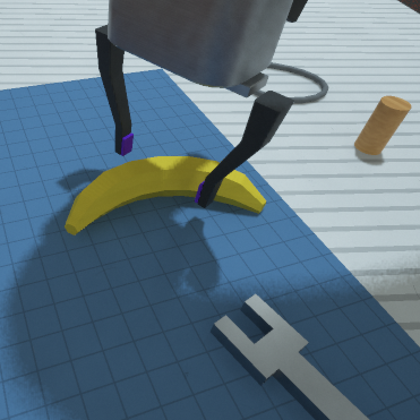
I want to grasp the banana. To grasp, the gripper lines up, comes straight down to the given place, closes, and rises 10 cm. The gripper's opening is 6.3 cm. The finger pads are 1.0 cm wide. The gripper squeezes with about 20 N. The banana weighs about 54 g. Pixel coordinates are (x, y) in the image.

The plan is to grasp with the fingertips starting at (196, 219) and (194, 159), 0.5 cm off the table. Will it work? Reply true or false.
true
